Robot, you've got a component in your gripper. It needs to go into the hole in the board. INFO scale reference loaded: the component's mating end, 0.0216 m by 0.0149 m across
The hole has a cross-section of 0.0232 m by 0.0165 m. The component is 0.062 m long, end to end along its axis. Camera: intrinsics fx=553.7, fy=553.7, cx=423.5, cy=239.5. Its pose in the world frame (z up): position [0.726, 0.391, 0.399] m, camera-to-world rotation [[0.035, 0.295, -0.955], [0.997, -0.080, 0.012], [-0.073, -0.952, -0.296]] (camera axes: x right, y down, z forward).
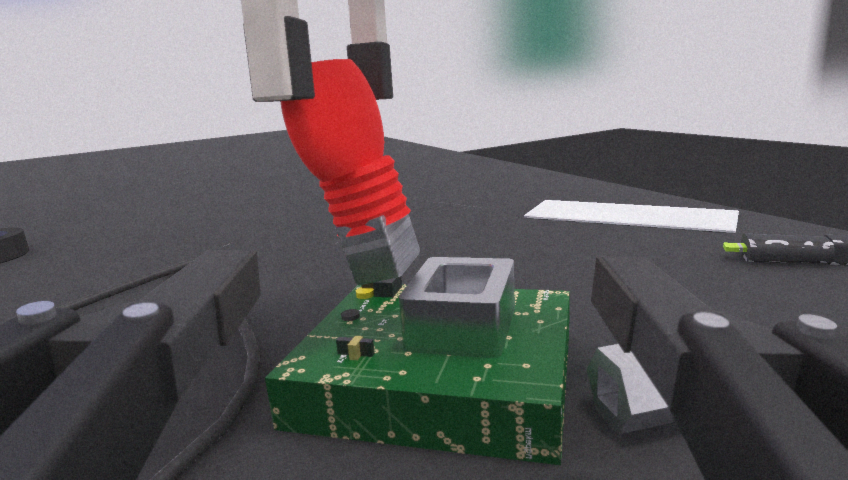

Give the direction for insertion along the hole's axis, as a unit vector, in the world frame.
[0.00, 0.00, -1.00]

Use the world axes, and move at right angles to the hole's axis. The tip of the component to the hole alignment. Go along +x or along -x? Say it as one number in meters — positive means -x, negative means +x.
-0.0064

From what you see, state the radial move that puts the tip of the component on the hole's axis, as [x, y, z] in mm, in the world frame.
[6.4, 20.7, 0.0]

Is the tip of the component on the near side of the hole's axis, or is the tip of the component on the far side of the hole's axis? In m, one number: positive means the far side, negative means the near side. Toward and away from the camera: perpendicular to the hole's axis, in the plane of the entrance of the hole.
+0.0062

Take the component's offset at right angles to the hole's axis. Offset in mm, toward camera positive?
-6.2 mm

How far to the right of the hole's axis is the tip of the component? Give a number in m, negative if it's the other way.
-0.0208

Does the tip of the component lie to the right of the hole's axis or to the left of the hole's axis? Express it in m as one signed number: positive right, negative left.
-0.0208

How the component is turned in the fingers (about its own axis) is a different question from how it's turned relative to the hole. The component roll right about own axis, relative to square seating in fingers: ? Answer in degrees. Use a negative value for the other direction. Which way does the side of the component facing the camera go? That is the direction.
-1

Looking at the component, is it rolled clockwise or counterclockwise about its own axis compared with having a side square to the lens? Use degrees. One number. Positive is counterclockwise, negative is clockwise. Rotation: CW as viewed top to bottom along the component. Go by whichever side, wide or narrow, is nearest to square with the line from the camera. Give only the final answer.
-25

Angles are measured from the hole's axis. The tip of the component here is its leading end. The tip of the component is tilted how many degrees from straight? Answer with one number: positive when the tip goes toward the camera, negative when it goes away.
+3°

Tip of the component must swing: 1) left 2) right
1

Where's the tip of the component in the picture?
[389, 268]

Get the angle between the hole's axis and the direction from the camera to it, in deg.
69 degrees

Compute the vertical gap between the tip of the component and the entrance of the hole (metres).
0.0022 m

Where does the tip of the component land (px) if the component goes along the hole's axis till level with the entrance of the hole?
[390, 275]
